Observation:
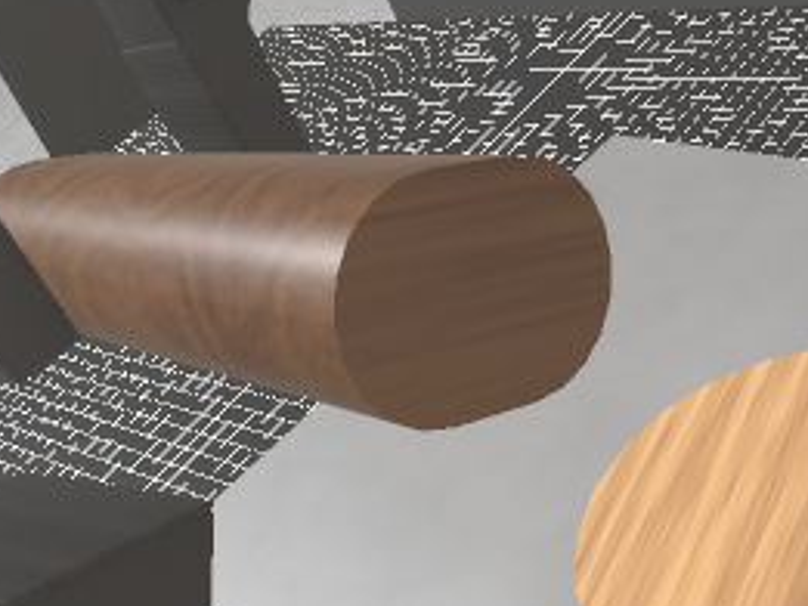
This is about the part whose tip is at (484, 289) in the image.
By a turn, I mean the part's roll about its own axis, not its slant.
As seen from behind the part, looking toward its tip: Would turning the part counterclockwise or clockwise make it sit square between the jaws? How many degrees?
clockwise, 27 deg
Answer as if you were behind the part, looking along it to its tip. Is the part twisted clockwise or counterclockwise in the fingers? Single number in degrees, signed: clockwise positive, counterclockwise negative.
-27
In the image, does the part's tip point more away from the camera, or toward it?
toward
